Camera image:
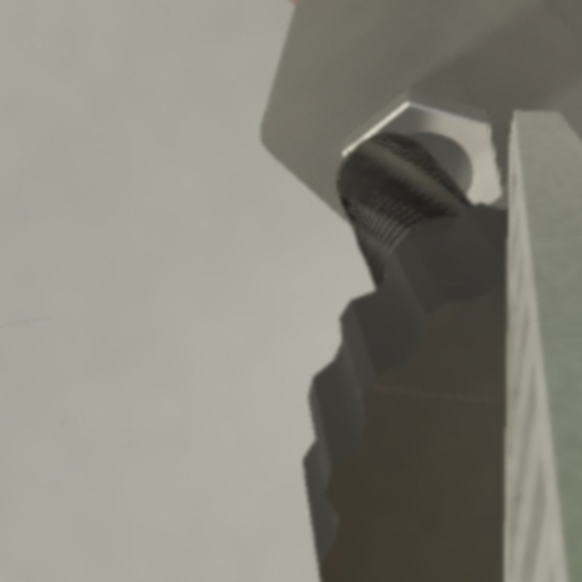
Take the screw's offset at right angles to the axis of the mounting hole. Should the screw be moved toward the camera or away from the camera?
away from the camera

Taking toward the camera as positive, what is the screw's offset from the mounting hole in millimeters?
5.2 mm

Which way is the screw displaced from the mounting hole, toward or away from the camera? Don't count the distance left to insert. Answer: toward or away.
toward

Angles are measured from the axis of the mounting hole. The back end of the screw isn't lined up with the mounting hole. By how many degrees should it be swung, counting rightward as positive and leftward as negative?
-10°

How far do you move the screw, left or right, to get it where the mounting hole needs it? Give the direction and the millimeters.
7.8 mm right

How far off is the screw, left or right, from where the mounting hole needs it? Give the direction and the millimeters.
7.8 mm left

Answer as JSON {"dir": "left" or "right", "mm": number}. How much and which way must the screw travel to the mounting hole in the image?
{"dir": "right", "mm": 7.8}

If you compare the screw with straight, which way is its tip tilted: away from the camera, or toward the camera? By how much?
Away from the camera, 19 degrees

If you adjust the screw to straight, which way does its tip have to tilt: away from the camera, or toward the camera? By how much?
Toward the camera, 19 degrees
